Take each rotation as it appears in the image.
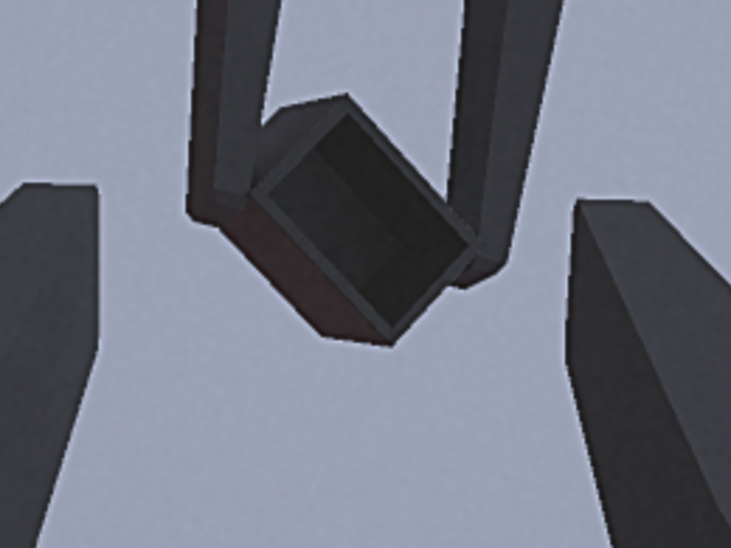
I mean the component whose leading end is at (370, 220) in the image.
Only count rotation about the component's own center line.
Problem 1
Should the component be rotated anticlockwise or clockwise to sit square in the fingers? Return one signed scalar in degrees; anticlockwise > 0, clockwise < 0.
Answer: 32

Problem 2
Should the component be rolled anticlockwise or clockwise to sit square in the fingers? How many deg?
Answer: 32 degrees anticlockwise
